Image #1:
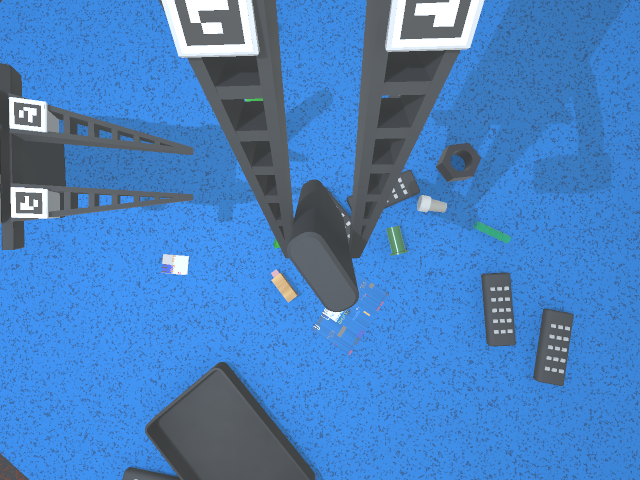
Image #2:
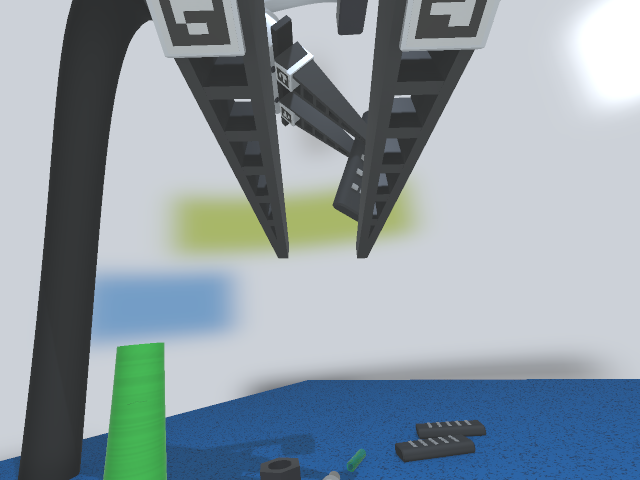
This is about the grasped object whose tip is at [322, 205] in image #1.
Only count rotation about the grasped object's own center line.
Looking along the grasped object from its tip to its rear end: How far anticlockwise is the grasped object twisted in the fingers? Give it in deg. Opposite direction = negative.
-32

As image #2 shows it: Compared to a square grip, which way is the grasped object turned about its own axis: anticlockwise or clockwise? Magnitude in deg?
32° clockwise

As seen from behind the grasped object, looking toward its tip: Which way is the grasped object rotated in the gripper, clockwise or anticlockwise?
Anticlockwise

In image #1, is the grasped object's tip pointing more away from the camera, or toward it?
Away

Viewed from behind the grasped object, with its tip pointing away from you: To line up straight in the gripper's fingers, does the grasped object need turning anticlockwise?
No
